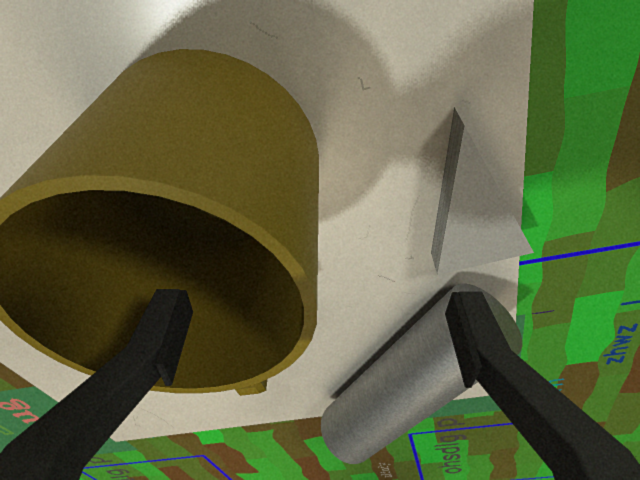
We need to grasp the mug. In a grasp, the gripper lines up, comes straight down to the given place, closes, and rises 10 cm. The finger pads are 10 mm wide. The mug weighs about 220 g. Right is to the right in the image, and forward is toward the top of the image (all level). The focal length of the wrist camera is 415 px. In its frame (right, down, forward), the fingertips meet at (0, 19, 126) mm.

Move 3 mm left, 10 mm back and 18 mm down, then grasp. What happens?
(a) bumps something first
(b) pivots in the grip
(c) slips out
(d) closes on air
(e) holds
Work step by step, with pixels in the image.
Open fingertips: (200, 278) and (422, 280)
Their height above the table: 46 mm
Way in: clear.
The fingers overlap it by 30 mm from their tips.
Width at the pads: 7 mm
Once gripped, the pads press on it head-on.
Weight: about 220 g
Center of mass: (200, 221), 38 mm horizontally from the middle of where it's gripped
The pads can hold that.
Answer: e

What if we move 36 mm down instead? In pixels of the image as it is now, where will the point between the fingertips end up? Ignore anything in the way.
(319, 226)

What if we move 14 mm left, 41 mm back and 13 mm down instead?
(284, 342)

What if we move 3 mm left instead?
(310, 301)

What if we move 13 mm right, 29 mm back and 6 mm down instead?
(355, 340)

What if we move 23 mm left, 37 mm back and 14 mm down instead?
(259, 335)

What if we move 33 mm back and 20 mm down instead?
(320, 315)

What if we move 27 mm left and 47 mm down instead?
(249, 206)

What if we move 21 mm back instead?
(319, 341)
